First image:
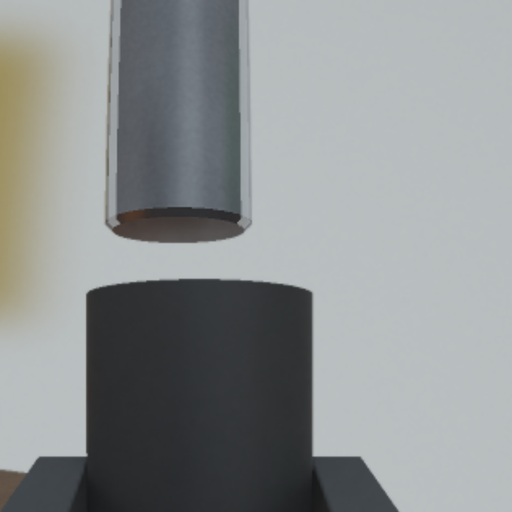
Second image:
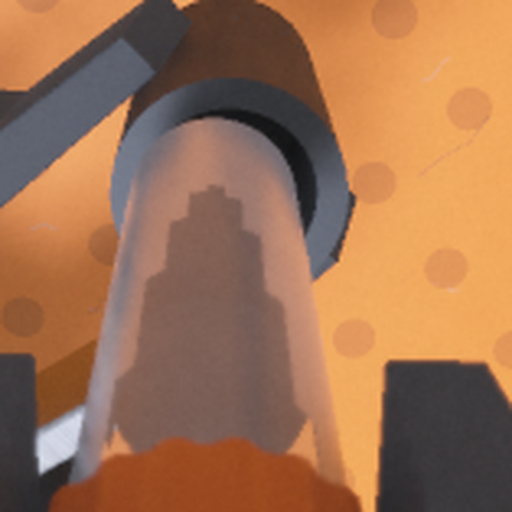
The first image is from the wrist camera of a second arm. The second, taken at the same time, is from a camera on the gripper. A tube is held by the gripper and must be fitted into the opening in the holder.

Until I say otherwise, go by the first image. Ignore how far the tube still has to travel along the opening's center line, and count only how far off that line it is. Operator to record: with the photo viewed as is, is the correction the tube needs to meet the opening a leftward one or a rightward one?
Rightward
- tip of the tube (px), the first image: [178, 230]
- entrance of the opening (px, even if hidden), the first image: [199, 294]
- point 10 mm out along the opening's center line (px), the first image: [199, 224]
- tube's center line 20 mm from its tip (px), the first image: [179, 98]
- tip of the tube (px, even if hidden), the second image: [212, 196]
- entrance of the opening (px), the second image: [229, 194]
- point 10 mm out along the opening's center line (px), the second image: [229, 214]
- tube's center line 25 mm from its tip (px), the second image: [212, 254]
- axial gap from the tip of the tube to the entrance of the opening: 9 mm
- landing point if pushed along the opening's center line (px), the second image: [213, 179]
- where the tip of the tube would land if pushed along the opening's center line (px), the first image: [178, 294]
